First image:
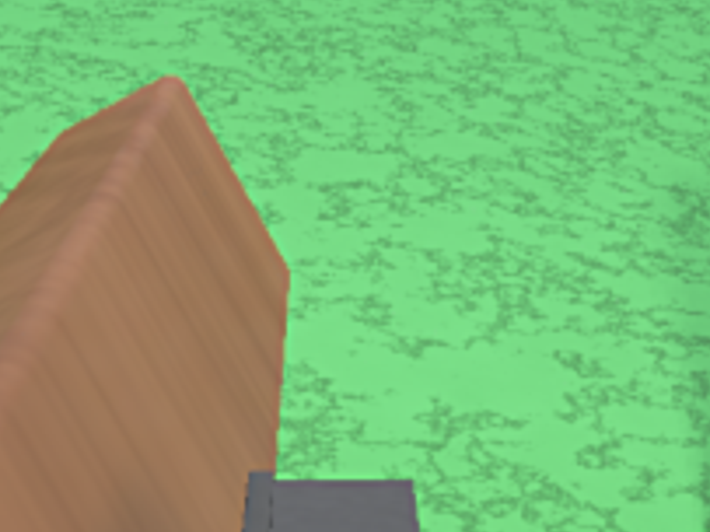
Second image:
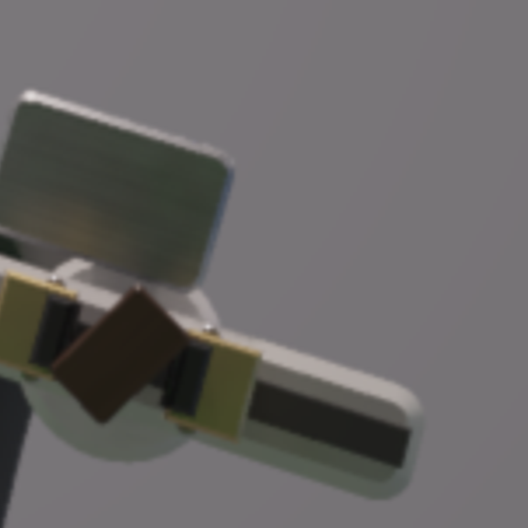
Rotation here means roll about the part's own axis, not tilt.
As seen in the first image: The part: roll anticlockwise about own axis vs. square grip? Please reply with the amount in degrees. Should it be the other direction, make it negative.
29
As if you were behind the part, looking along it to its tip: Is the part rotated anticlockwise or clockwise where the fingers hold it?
anticlockwise
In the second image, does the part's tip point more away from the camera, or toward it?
toward
